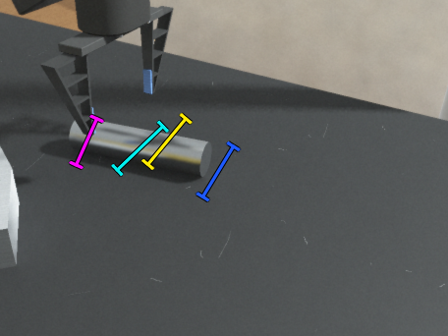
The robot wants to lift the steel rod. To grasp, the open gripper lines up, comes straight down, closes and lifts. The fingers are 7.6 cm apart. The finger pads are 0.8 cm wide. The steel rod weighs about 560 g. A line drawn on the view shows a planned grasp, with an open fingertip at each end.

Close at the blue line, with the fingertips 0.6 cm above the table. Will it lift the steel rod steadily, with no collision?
No
